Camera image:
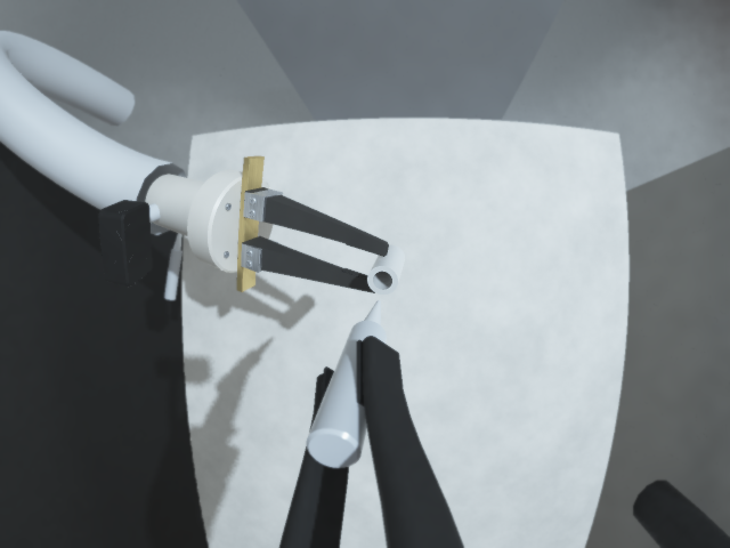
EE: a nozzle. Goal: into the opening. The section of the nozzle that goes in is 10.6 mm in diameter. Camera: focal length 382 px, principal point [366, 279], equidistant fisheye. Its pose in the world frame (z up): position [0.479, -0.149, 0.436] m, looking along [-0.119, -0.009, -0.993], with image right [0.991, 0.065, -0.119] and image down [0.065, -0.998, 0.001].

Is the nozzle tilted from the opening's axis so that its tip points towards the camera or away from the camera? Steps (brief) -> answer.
If it were straight, the nozzle would be seen about 27° from end-on
It's seen about 25° from end-on
Its back end leans 27 - 25 = 2° towards the camera, so its tip points away from the camera
Final answer: away
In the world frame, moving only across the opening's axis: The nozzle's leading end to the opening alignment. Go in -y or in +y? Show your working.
Move right ≈ -2.2 mm, along [0.95, -0.31, -0.06]
Move away from the camera ≈ -0.9 mm, along [-0.31, -0.87, -0.38]
y: -2.2 × -0.31 + -0.9 × -0.87 = 1.5 mm
Final answer: +y
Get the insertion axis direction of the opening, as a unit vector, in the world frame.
[0.06, 0.38, -0.92]
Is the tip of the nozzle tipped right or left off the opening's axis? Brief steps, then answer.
Tip at [378, 302]
50 mm back along its center line: [362, 354]
If it were straight, that would be at [357, 357]
The difference has a component of 3.9 px right
At about 2.62 px/mm, that's 3.9 / 2.62 = 1.5 mm
Its back end leans asin(1.5 / 50) = 2° that way, so its tip points left
Final answer: left
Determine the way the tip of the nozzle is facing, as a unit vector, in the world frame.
[0.02, 0.35, -0.94]
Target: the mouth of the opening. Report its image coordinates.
[382, 280]
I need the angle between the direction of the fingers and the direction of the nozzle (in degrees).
16°
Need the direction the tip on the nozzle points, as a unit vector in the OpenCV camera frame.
[0.15, -0.35, 0.93]
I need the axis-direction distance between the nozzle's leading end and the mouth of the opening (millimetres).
24.0 mm
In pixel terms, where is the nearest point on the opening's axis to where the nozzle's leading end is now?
[375, 298]
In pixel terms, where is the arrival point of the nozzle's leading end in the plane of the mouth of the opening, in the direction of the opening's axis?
[385, 283]
